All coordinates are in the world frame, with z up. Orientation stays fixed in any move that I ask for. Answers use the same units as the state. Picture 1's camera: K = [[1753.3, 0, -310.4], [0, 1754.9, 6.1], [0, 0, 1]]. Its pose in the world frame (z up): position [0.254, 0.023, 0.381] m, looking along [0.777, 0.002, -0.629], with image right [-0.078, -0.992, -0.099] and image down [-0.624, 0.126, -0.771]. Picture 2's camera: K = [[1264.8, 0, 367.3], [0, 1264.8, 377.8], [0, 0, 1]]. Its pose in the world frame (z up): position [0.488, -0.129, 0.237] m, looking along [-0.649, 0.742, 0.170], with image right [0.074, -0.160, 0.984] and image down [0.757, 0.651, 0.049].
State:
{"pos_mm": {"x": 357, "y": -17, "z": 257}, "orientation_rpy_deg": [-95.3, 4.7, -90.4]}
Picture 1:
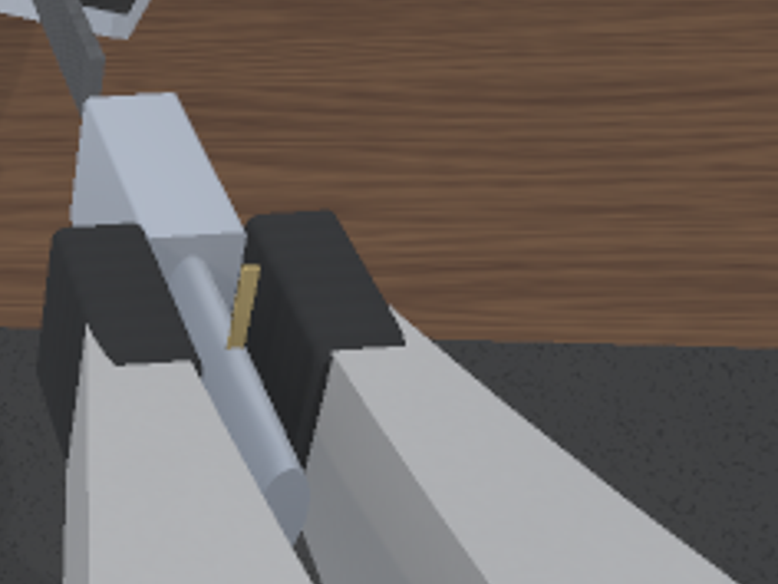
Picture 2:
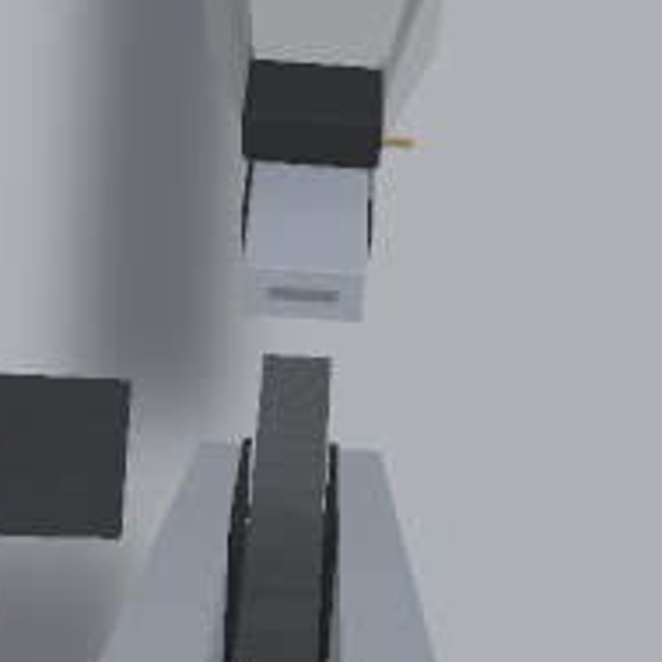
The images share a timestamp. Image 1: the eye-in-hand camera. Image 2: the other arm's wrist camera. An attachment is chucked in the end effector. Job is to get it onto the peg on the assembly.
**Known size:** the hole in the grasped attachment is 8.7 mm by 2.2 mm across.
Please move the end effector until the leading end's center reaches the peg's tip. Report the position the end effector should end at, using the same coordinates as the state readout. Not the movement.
{"x": 368, "y": -17, "z": 256}

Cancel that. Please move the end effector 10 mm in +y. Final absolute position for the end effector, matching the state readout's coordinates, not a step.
{"x": 357, "y": -7, "z": 257}
